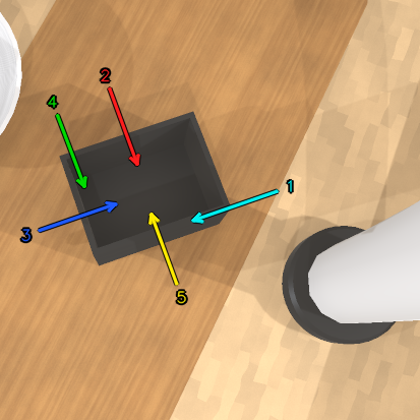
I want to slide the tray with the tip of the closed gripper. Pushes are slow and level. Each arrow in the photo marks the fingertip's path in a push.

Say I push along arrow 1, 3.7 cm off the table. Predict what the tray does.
It slides, and turns clockwise by about 15° (seen from above).
